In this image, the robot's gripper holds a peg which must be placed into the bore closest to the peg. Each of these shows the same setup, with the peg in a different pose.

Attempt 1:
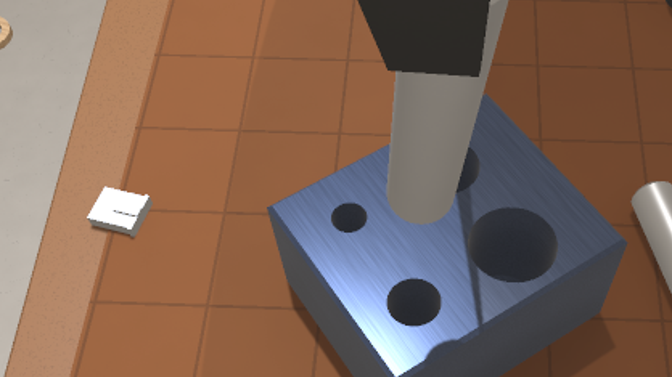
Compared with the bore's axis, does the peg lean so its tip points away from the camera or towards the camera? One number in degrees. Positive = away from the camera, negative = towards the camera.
+13
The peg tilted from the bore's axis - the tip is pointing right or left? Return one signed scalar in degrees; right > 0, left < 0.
-4
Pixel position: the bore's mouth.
(414, 302)
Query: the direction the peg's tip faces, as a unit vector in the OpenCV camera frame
[-0.07, 0.28, 0.96]

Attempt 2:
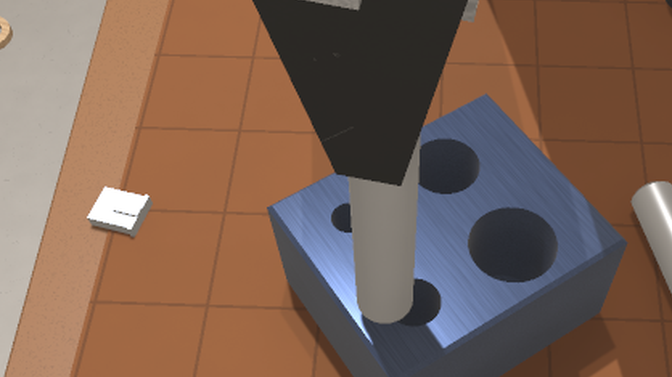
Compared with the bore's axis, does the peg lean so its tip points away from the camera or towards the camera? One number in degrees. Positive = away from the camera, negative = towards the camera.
-1
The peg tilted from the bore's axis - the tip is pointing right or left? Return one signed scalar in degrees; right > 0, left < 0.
-2
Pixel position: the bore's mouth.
(414, 302)
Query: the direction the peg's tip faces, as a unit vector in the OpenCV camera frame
[-0.03, 0.50, 0.87]

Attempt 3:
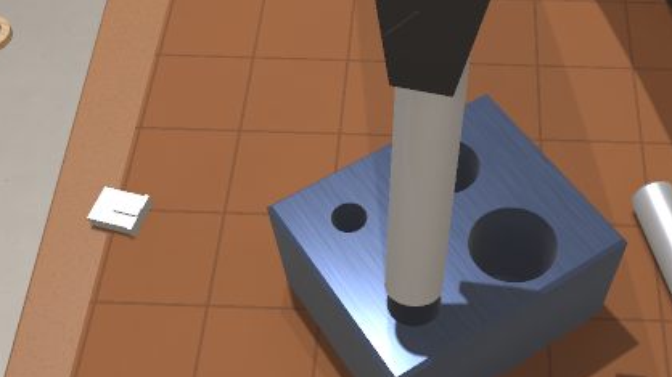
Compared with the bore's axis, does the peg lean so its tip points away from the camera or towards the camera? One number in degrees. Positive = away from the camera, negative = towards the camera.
-18
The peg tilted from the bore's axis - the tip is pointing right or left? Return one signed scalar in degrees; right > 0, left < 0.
-4
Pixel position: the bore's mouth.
(414, 302)
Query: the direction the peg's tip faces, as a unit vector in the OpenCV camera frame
[-0.07, 0.72, 0.69]

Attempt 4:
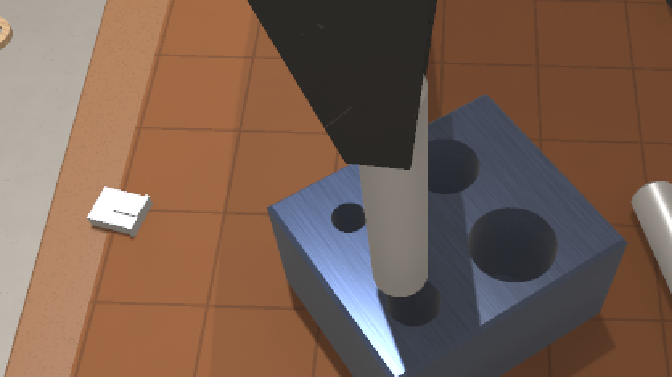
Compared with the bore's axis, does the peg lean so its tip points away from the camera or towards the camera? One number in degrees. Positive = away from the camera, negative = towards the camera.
+3
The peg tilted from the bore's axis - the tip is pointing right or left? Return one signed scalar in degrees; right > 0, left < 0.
+1
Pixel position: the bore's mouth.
(414, 302)
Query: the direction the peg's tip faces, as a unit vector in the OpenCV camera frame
[0.01, 0.43, 0.90]

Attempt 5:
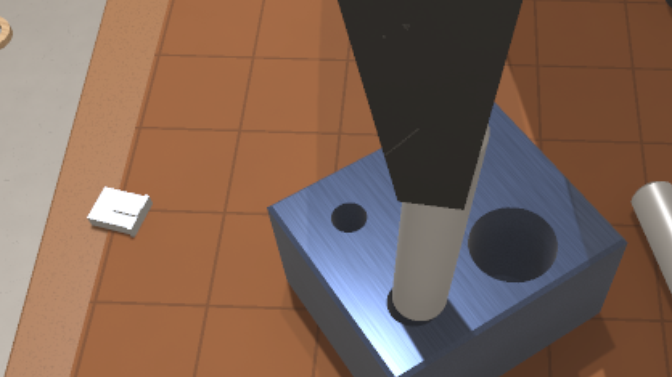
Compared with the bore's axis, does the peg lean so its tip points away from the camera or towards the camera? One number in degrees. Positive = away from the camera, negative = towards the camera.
+5
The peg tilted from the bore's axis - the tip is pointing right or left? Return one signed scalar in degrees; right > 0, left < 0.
-4
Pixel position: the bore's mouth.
(414, 302)
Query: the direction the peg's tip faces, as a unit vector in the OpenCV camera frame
[-0.08, 0.41, 0.91]

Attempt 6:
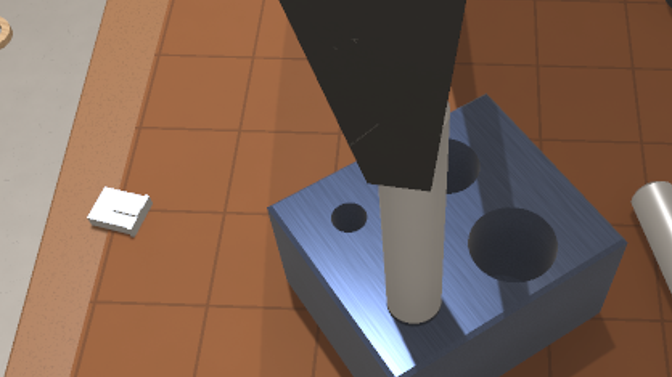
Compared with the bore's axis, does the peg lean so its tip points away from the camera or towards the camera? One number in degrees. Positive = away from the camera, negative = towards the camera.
0
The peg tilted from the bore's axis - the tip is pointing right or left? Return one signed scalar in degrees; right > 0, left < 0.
0
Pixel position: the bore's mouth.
(414, 302)
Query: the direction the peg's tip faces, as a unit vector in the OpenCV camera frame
[0.00, 0.48, 0.88]

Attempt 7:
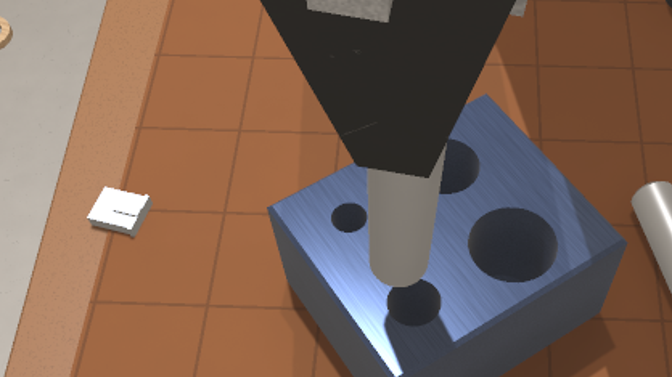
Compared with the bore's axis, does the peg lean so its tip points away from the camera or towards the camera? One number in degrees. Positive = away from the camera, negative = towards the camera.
+9
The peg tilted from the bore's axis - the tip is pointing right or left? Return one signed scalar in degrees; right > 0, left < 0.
-3
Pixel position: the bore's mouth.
(414, 302)
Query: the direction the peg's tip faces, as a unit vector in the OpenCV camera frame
[-0.05, 0.34, 0.94]

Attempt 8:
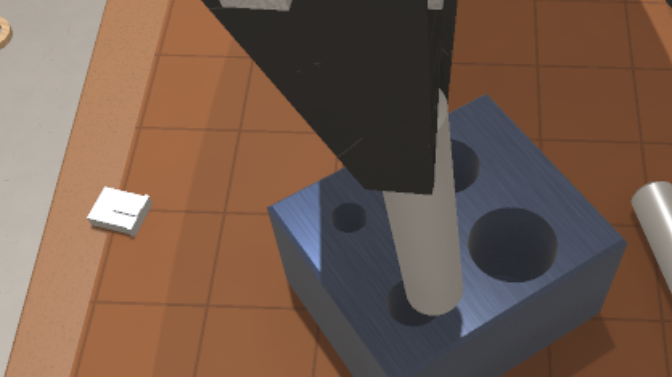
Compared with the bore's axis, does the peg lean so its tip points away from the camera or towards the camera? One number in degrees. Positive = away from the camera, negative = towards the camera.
+4
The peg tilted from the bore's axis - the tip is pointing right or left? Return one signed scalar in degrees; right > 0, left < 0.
+5
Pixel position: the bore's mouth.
(414, 302)
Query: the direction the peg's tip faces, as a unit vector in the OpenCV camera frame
[0.08, 0.42, 0.91]
